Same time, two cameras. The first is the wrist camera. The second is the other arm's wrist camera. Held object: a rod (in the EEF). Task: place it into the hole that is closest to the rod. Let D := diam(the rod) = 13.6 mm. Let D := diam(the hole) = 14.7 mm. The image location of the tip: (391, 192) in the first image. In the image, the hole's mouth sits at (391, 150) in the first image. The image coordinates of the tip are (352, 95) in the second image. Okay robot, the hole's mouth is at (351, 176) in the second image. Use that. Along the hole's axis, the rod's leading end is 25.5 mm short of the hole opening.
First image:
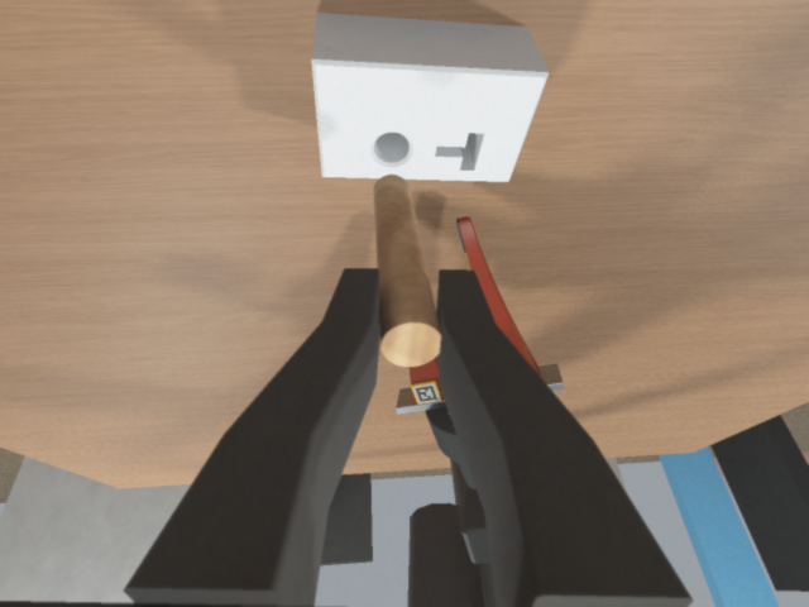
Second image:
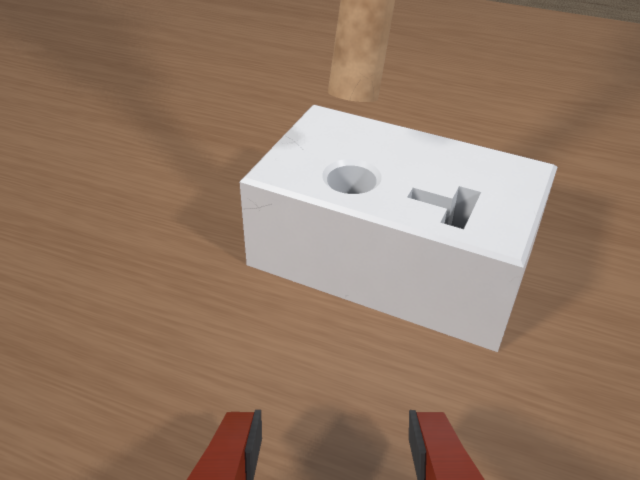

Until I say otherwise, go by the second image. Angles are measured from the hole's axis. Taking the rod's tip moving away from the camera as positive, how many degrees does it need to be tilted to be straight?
17°

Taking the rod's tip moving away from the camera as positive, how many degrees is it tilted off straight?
-17°

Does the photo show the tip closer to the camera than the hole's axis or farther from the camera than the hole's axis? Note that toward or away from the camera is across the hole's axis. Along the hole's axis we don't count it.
Farther

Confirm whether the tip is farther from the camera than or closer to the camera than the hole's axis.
Farther

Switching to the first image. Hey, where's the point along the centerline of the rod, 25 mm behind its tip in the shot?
(395, 224)

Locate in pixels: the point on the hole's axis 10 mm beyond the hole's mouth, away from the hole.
(393, 166)

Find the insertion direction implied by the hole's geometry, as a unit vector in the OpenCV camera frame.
[-0.06, -0.83, 0.55]

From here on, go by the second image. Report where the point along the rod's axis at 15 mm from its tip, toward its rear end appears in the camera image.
(361, 37)

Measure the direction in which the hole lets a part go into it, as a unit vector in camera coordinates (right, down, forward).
[-0.01, 0.75, 0.66]

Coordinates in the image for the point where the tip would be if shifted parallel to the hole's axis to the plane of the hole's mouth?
(348, 173)

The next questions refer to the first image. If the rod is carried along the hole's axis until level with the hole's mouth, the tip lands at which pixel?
(388, 147)

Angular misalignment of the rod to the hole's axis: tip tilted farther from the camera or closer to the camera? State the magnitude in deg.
18° farther

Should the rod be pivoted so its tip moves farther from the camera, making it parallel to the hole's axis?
No
